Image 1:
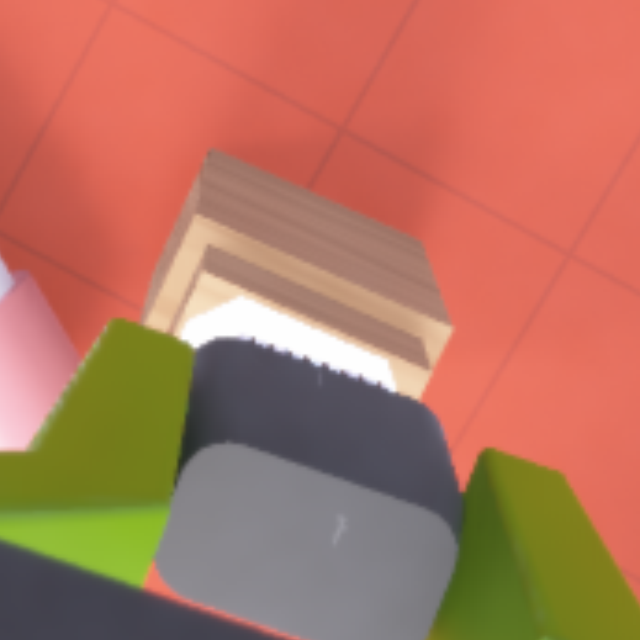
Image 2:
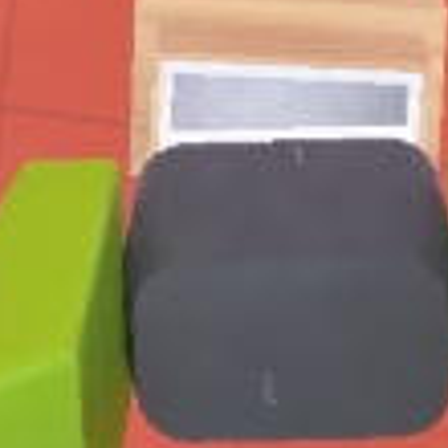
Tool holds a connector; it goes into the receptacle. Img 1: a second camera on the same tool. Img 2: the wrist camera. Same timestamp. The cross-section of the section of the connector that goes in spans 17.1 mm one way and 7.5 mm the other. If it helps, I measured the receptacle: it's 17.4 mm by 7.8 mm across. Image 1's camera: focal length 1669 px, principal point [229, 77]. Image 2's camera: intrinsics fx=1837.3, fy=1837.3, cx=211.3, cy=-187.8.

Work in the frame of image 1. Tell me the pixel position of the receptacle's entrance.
[290, 380]
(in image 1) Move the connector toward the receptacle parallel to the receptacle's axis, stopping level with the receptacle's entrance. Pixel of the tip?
[297, 368]
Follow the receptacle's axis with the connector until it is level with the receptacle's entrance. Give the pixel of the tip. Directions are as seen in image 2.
[285, 143]
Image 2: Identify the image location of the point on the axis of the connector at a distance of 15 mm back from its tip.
[289, 262]
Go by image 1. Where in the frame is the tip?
[299, 401]
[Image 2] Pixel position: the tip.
[286, 179]
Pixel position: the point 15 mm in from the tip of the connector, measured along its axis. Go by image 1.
[302, 475]
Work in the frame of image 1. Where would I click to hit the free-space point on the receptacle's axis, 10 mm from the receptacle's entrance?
[291, 422]
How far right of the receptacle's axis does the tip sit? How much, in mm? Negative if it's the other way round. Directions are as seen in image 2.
0
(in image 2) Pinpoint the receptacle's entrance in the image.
[288, 128]
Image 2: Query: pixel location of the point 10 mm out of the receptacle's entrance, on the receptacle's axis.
[290, 174]
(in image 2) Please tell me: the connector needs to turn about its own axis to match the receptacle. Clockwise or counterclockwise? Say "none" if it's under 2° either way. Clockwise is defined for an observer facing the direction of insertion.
Clockwise
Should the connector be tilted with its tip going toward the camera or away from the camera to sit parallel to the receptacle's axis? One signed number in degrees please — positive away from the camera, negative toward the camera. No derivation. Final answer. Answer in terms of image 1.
0
